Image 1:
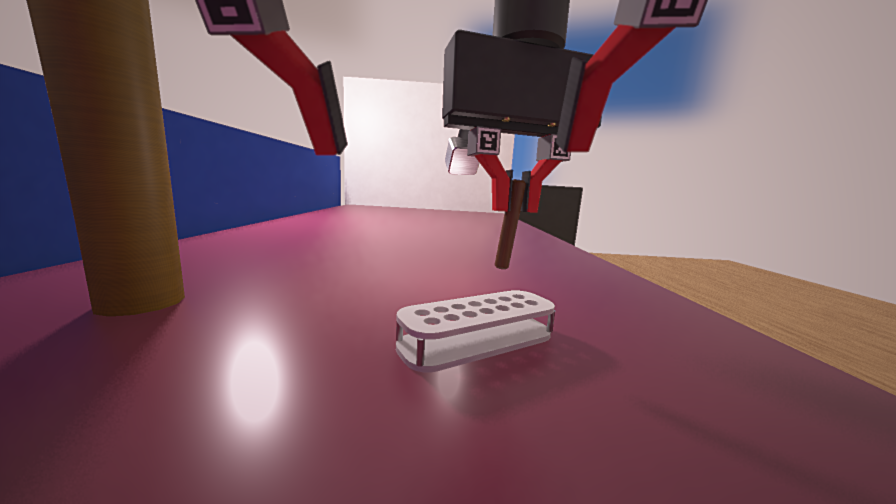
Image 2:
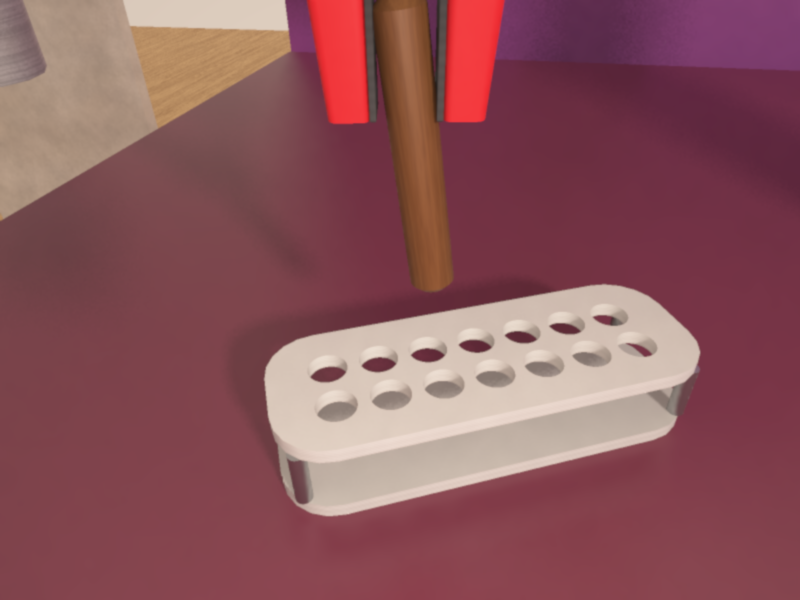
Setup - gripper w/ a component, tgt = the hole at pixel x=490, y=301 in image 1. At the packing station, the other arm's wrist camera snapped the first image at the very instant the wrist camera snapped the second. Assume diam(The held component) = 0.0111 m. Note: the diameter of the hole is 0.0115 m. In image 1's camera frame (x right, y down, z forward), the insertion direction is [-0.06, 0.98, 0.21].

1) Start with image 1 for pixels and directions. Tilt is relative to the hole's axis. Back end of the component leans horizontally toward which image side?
Right
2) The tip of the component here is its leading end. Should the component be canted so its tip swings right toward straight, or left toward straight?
Right
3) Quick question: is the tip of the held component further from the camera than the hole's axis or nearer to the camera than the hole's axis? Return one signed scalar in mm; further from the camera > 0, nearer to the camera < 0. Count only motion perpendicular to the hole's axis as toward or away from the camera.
-5
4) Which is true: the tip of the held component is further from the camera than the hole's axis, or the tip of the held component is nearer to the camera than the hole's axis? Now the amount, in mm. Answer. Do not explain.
Nearer, 5 mm
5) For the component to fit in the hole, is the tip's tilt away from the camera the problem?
No
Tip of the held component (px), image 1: [501, 268]
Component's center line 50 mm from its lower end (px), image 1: [514, 202]
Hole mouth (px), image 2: [443, 383]
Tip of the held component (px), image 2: [432, 283]
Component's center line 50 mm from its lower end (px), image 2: [408, 84]
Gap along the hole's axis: 29 mm
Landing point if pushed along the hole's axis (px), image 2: [431, 367]
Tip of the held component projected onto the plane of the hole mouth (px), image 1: [497, 304]
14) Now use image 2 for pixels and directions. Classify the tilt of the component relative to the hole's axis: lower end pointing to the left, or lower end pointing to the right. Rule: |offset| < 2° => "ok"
Right
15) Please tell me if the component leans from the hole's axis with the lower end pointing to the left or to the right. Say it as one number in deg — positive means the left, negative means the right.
-6.4
